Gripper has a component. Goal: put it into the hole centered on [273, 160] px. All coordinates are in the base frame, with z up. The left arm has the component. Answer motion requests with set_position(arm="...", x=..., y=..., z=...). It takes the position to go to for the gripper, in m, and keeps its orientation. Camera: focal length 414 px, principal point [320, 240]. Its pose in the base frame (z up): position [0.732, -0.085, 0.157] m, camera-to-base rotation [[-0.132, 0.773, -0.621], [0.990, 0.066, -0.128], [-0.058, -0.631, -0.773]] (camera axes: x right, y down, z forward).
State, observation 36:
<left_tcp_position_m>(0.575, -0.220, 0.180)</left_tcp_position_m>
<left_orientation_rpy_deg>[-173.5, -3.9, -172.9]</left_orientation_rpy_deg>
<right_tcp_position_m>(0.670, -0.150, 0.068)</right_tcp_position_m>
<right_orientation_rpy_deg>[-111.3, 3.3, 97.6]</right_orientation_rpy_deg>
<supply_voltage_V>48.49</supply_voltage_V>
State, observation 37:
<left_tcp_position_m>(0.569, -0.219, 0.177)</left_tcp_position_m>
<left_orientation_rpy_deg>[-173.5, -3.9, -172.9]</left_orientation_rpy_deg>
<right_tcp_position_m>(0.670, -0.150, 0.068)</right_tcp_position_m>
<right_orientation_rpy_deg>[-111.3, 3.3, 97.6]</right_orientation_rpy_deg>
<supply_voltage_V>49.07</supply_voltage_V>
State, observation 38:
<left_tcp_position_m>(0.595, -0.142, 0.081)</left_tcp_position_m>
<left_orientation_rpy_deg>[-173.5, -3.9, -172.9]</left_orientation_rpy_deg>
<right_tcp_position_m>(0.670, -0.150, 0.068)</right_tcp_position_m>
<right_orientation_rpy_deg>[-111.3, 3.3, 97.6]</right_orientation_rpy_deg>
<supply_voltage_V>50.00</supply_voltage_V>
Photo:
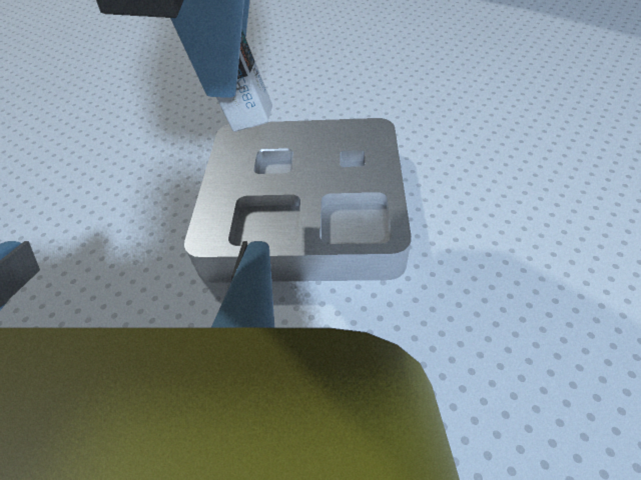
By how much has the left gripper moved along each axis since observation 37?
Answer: (0.026, 0.077, -0.096)
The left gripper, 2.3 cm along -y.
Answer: set_position(arm="left", x=0.595, y=-0.165, z=0.081)
